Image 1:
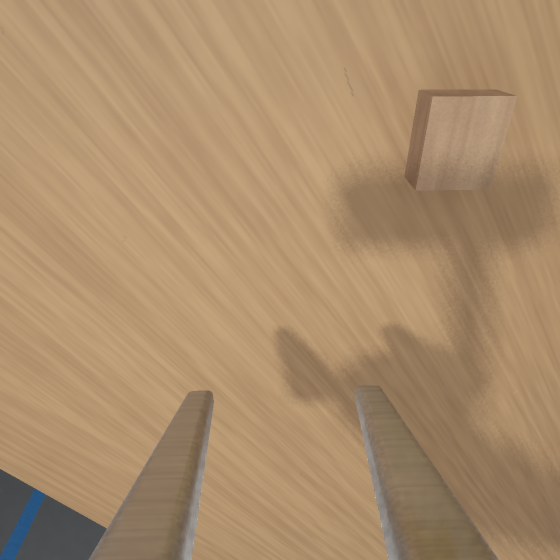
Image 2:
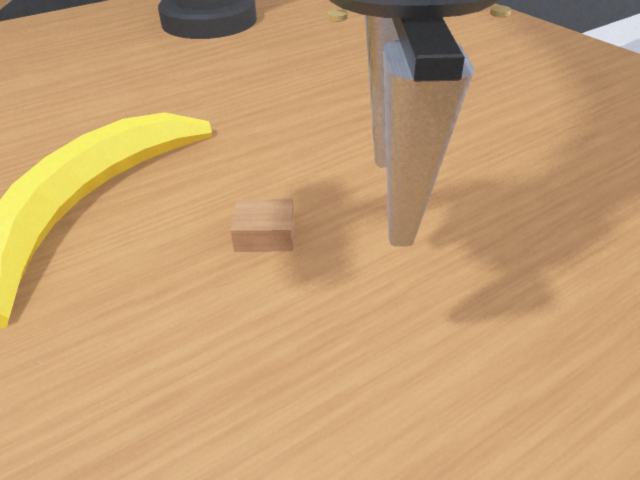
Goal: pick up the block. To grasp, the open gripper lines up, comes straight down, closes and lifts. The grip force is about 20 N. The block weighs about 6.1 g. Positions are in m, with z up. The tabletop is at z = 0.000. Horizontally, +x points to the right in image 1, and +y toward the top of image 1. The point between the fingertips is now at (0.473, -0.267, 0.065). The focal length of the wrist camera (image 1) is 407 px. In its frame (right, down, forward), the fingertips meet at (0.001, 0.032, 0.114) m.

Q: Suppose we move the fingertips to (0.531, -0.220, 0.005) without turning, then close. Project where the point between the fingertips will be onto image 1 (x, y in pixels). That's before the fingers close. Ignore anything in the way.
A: (449, 163)

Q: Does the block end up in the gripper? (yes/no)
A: yes

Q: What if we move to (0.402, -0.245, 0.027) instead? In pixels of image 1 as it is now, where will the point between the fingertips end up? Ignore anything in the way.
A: (64, 260)

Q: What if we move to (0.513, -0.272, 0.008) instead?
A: (379, 292)
